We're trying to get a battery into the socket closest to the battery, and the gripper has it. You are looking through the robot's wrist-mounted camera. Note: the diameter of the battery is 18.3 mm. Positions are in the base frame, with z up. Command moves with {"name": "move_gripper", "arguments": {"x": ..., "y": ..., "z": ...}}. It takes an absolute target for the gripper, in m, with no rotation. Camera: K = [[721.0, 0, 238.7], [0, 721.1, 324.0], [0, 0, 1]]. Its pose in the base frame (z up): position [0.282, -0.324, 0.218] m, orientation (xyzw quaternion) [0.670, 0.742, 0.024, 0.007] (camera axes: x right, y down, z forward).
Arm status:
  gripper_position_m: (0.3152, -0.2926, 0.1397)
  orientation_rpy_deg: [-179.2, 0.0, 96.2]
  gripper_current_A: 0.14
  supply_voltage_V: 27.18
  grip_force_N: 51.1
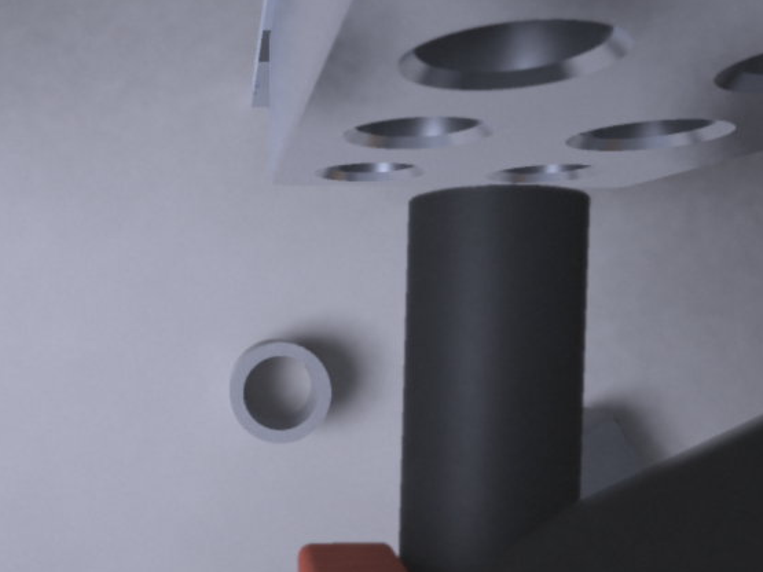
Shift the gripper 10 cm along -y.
{"name": "move_gripper", "arguments": {"x": 0.3152, "y": -0.3926, "z": 0.1397}}

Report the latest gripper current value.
0.14 A
